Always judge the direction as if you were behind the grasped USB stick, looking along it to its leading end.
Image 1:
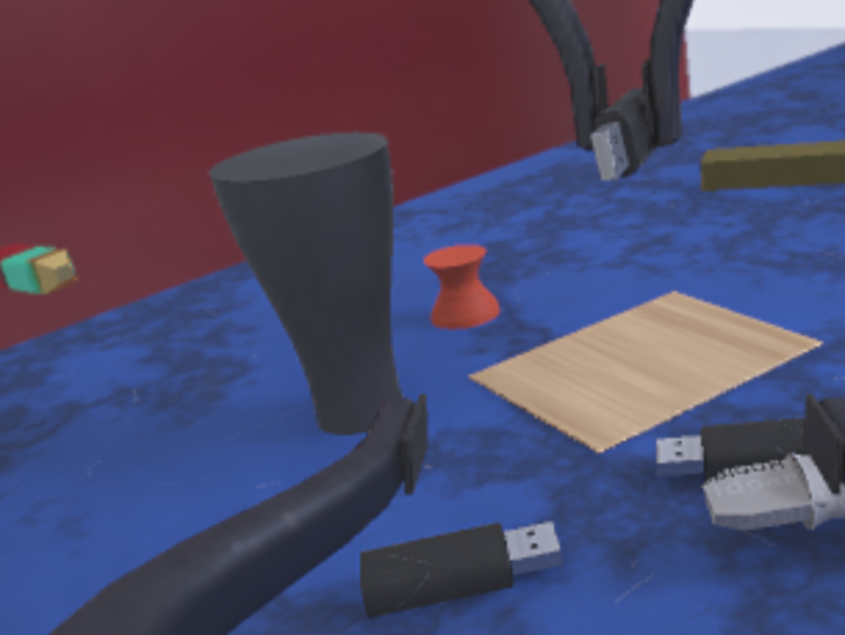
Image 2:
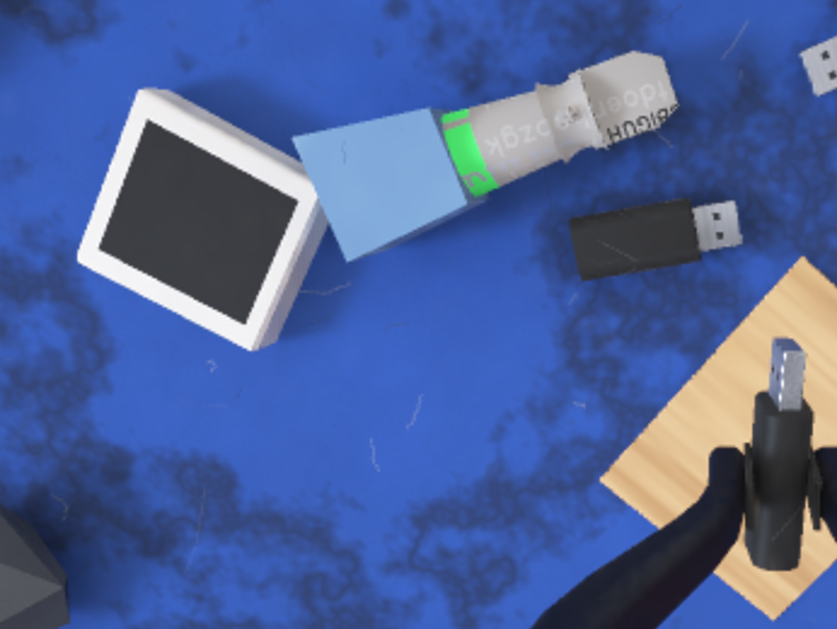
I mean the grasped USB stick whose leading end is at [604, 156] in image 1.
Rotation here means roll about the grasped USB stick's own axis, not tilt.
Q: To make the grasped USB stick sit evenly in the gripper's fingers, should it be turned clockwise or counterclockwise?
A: Counterclockwise
